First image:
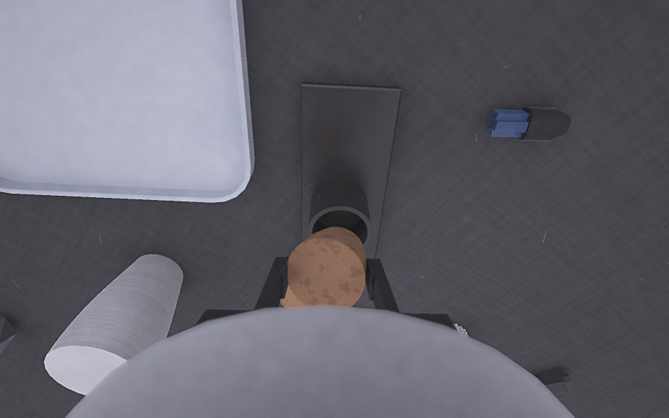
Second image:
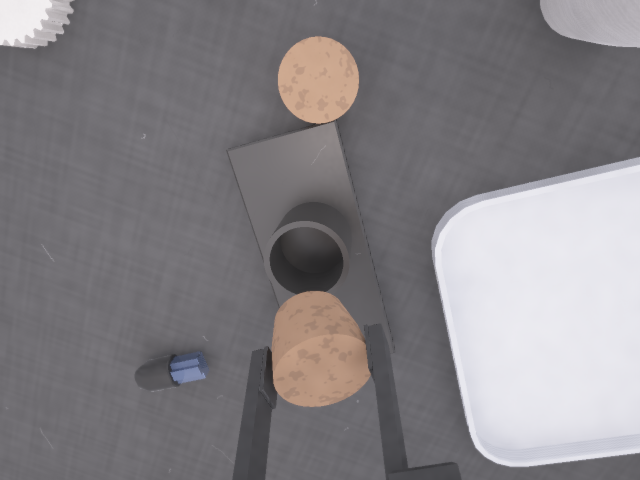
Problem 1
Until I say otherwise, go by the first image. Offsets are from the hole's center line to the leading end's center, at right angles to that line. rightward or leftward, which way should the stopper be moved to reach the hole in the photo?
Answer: rightward

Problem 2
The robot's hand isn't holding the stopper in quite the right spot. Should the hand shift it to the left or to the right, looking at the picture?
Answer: It should shift it to the right.

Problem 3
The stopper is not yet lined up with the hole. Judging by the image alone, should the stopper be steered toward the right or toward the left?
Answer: Toward the right

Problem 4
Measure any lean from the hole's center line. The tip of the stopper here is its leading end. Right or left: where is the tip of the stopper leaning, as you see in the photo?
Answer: right

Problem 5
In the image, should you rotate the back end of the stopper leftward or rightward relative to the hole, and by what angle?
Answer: Rightward, 12°

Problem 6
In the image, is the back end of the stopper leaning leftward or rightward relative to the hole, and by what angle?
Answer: Leftward, 12°

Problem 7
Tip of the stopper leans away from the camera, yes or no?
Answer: Yes

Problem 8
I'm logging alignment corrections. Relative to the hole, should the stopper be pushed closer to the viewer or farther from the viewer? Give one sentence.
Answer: It should be pushed farther from the viewer.

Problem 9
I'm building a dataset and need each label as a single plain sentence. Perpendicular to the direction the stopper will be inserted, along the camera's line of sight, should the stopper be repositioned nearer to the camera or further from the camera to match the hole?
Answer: It should be repositioned further from the camera.
